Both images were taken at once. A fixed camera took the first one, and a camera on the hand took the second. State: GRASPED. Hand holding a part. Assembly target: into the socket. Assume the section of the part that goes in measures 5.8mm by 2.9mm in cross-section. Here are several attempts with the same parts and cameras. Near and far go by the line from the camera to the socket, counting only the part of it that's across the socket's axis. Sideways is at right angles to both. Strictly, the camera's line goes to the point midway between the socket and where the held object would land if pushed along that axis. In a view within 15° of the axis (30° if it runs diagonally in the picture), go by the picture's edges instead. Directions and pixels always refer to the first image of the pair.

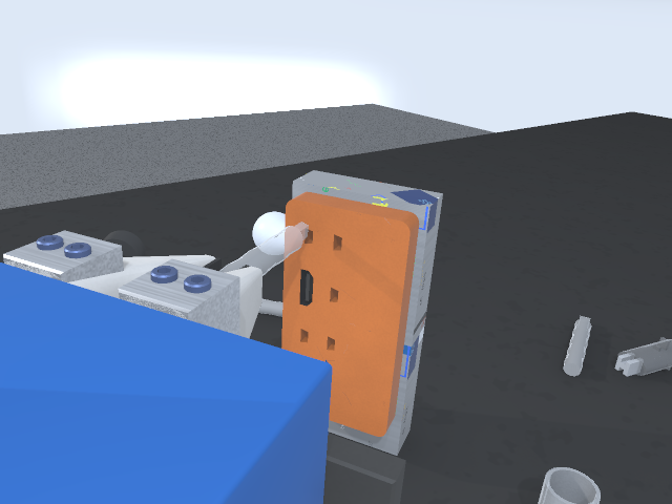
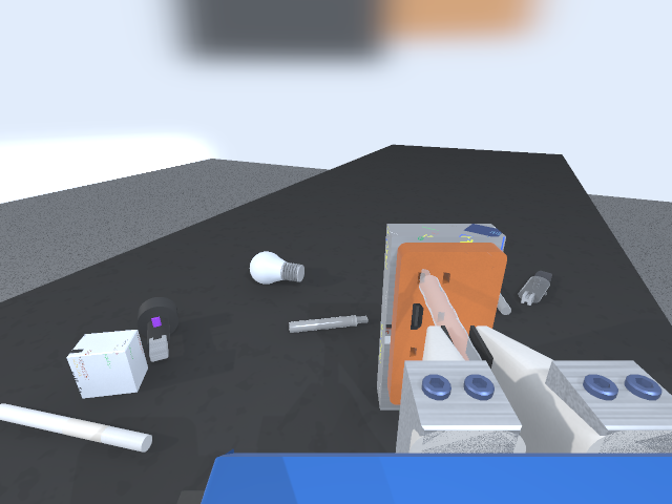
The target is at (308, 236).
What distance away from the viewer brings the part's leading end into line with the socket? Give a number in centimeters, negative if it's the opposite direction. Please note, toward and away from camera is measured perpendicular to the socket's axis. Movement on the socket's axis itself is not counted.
0.3
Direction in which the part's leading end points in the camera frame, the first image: [0.40, -0.34, 0.85]

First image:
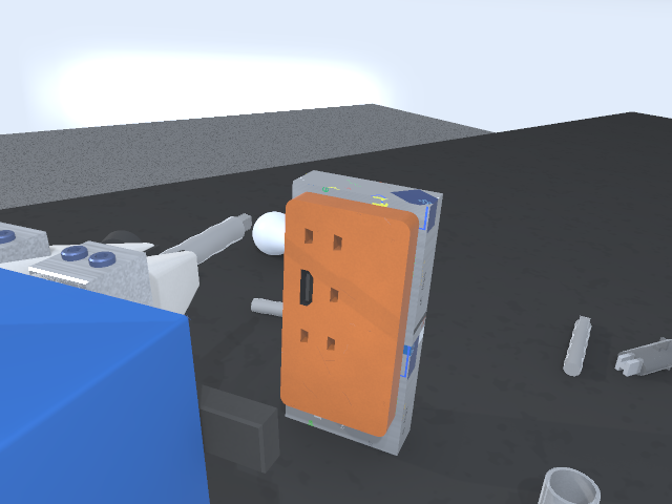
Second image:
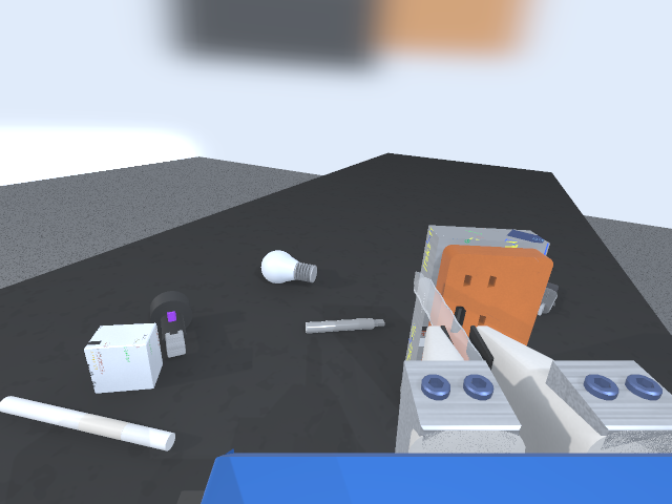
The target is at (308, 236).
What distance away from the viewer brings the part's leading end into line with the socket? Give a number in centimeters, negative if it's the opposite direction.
-1.7
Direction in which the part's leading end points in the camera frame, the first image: [0.38, -0.33, 0.86]
